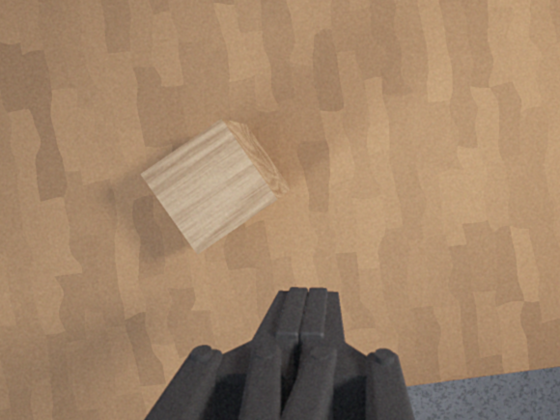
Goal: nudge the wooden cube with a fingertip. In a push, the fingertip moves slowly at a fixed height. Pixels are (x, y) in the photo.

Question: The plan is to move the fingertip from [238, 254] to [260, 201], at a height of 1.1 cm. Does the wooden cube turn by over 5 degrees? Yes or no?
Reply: Yes

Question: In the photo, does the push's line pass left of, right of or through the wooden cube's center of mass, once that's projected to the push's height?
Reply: Right of it

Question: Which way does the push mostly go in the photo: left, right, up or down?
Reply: up
